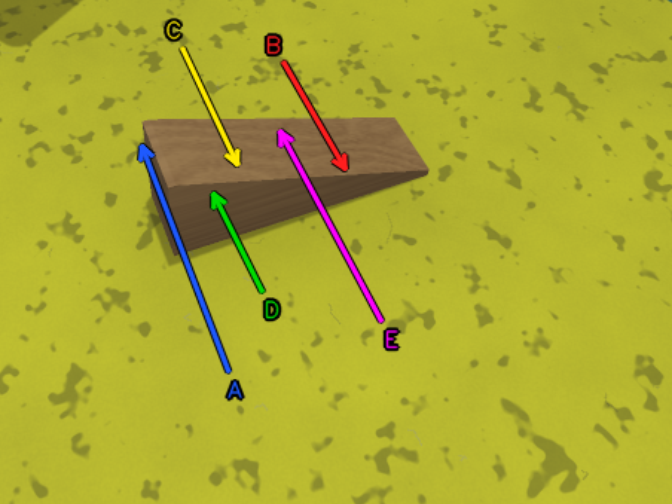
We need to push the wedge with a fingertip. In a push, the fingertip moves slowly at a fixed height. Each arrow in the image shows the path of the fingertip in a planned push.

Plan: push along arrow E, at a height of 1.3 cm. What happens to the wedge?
It slides, and turns counterclockwise by about 35° (seen from above).

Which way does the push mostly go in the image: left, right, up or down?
up
